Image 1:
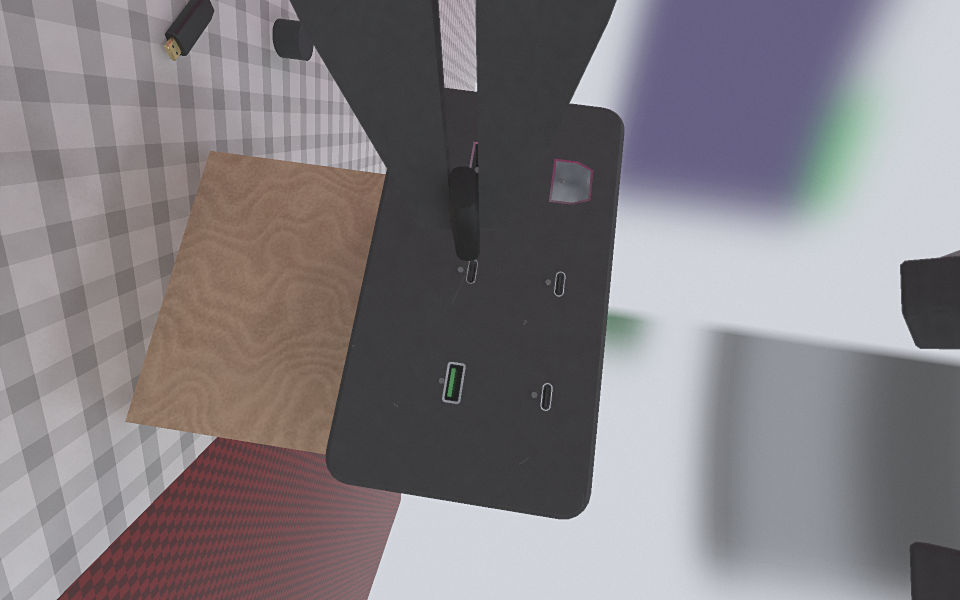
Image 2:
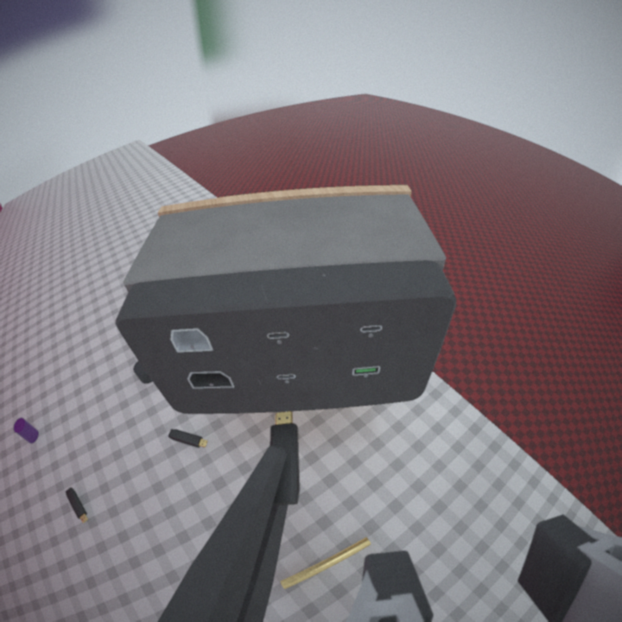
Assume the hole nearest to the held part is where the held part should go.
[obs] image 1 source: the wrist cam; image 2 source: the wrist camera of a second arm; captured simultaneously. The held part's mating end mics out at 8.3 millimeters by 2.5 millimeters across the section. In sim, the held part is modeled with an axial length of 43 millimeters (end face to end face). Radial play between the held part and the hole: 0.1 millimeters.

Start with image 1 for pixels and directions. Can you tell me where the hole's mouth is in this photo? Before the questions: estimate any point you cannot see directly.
(472, 271)

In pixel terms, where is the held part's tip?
(468, 249)

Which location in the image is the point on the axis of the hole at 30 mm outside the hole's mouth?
(469, 242)

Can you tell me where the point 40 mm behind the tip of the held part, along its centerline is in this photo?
(463, 193)

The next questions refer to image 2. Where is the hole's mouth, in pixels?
(286, 376)

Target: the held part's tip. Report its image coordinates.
(284, 413)

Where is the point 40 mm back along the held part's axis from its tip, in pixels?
(284, 496)

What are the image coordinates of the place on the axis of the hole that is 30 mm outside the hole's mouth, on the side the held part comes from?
(286, 431)

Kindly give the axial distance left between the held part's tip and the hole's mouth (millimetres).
20 mm

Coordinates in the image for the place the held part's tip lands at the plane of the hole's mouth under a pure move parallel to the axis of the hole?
(284, 377)

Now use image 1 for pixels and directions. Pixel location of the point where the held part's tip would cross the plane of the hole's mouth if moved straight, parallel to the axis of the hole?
(470, 268)

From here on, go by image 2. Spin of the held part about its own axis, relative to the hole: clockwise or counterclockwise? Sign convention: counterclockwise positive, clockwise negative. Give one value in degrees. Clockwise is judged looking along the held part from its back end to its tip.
9

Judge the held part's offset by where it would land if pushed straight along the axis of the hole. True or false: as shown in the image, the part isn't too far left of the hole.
False

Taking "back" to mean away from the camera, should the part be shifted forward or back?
forward

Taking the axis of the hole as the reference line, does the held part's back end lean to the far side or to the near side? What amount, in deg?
0°
